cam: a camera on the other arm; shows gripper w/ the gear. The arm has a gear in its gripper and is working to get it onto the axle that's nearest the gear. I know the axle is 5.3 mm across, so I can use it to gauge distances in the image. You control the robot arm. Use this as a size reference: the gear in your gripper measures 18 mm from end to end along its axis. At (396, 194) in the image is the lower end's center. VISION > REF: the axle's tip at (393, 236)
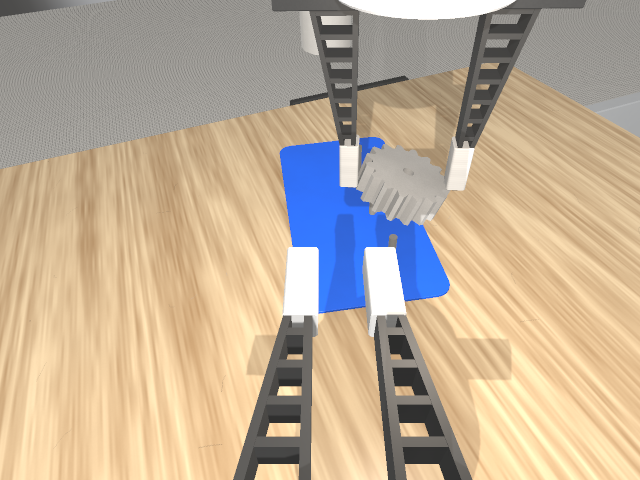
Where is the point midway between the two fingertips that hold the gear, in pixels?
(400, 182)
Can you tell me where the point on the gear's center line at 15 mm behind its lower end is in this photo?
(406, 175)
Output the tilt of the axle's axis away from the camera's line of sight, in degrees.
46°
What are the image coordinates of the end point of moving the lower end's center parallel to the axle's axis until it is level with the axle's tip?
(391, 236)
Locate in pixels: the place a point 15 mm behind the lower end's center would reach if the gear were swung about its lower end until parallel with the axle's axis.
(398, 174)
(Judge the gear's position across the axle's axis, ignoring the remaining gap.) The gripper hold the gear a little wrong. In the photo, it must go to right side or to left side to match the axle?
Right side
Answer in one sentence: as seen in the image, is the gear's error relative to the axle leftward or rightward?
Its error is leftward.
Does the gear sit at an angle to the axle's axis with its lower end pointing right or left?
left
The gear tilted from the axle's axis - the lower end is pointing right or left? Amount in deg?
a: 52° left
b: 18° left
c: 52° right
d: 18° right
b
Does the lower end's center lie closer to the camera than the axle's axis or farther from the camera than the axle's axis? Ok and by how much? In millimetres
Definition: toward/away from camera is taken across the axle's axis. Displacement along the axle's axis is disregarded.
farther, 0.2 mm
